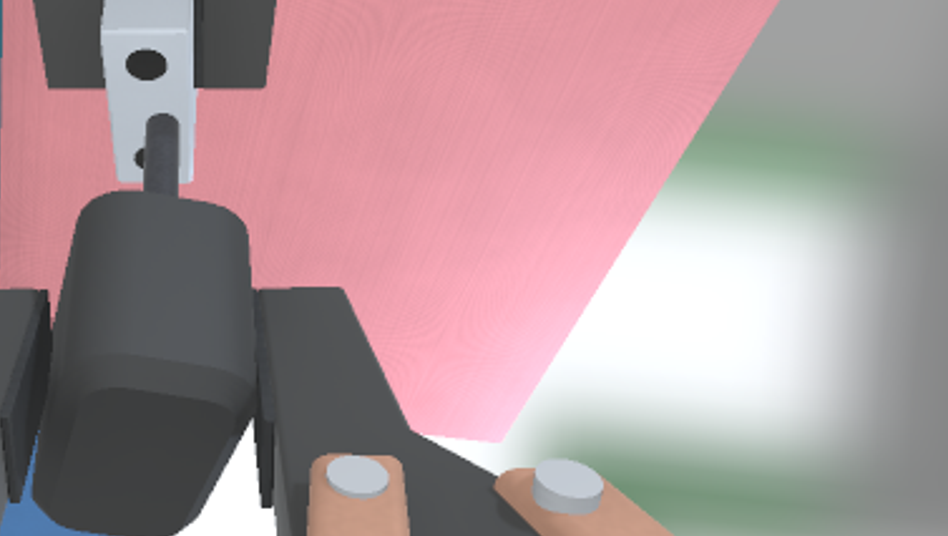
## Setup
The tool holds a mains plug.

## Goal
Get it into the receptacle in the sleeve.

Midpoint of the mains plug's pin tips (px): (147, 176)
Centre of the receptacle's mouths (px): (149, 114)
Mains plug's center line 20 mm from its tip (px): (142, 288)
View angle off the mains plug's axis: 43°

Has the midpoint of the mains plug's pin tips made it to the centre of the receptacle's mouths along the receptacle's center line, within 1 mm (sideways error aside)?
No
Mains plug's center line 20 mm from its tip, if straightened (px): (136, 299)
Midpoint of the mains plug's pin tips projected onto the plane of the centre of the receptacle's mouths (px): (152, 113)

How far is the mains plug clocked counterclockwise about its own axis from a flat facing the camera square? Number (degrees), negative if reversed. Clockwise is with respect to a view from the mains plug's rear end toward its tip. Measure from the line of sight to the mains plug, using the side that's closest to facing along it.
-10

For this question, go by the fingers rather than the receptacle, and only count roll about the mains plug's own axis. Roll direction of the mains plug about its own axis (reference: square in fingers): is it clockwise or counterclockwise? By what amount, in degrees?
15° clockwise

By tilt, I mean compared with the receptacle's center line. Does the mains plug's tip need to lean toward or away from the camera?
It needs to lean toward the camera.

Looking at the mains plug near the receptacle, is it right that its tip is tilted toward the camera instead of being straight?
No

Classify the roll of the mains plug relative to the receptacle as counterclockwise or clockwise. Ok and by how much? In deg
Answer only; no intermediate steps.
15° clockwise

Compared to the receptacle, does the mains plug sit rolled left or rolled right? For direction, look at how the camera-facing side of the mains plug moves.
Right

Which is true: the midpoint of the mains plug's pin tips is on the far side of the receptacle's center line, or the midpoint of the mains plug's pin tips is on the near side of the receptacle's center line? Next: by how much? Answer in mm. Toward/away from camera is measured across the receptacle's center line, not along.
0.3 mm to the near side

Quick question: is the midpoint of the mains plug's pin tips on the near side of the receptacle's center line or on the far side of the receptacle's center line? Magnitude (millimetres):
0.3 mm to the near side
